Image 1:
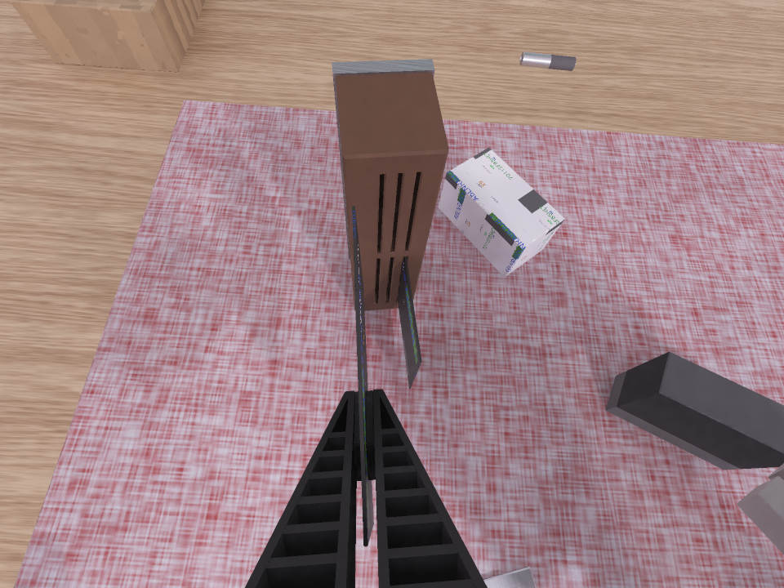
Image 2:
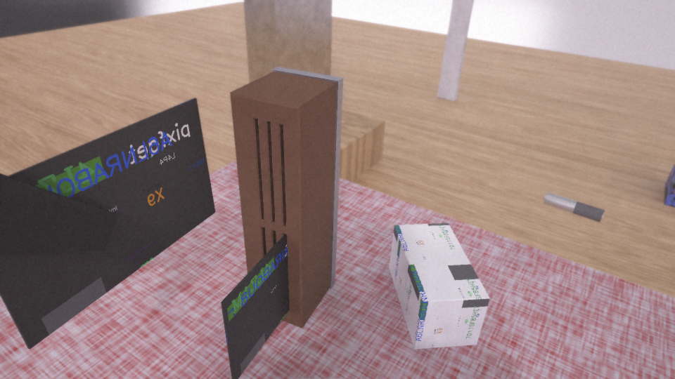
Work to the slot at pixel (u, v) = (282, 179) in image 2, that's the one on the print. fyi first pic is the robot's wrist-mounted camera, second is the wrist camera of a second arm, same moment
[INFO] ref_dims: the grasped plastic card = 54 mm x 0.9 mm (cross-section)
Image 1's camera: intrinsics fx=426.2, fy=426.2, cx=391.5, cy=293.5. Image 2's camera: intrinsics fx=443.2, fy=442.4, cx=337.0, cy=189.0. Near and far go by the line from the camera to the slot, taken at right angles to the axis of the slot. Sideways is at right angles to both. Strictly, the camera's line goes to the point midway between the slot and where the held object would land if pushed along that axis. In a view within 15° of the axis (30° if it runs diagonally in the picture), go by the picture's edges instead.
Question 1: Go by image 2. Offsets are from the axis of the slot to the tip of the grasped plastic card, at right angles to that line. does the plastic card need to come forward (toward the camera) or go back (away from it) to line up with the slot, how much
forward, 7 mm

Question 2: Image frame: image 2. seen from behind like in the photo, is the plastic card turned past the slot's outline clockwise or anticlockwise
anticlockwise

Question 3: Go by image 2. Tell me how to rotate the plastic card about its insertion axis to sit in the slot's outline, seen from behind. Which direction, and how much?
Clockwise, 2 degrees

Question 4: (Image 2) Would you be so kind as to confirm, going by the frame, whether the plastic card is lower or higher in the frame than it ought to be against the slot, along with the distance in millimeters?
Higher, 27 mm

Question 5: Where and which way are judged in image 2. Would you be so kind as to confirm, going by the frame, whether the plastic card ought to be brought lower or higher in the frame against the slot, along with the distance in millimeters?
Lower, 27 mm

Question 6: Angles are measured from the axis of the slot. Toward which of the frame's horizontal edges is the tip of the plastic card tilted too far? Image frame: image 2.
Toward the bottom edge

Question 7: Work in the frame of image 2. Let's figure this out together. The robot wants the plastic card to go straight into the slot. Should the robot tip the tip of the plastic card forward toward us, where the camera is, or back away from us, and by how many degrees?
Back away from us, 2 degrees.
